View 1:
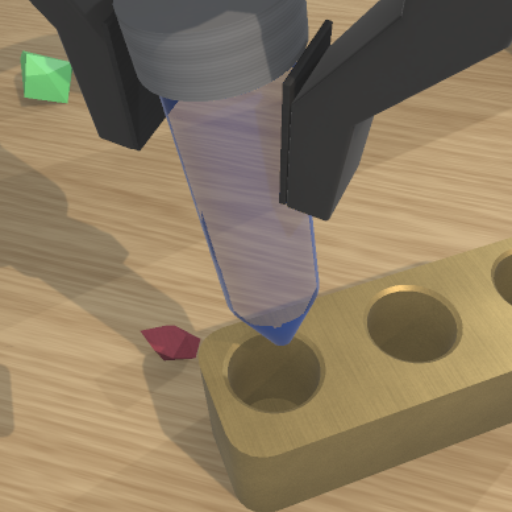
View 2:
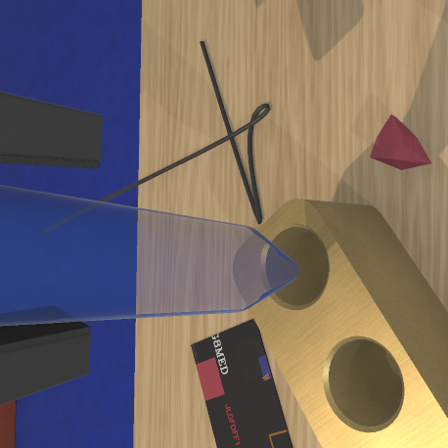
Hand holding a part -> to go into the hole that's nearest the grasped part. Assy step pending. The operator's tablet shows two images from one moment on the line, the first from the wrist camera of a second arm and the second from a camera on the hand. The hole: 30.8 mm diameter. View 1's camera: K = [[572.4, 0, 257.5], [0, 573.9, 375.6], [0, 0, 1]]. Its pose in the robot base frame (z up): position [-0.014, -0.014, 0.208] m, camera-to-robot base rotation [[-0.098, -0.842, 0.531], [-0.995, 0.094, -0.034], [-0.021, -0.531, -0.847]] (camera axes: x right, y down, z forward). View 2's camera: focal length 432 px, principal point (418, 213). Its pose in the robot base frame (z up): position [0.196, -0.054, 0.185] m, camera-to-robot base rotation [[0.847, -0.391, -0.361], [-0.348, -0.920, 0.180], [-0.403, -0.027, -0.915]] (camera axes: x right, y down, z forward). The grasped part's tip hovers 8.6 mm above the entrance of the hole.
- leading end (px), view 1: (281, 337)
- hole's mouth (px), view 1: (274, 368)
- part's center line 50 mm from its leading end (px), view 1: (257, 220)
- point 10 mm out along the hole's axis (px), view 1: (274, 350)
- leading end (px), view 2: (292, 271)
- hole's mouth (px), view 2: (293, 266)
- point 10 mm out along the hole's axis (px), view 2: (275, 268)
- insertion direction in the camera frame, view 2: [0.40, 0.03, 0.91]
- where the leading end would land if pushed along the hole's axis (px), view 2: (307, 269)
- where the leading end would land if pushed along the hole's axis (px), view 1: (281, 352)
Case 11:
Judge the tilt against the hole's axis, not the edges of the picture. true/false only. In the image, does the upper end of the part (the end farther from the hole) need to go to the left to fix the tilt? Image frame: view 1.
false
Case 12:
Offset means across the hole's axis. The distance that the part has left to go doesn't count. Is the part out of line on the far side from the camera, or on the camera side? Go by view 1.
On the far side from the camera, 6.3 mm.
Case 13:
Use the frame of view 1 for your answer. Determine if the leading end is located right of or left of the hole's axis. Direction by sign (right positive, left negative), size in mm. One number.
2.4
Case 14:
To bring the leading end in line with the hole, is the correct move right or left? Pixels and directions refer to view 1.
left
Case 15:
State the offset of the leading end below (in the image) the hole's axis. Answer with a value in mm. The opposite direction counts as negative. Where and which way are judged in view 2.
1.7
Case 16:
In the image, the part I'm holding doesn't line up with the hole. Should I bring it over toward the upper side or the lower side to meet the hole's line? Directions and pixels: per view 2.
upper
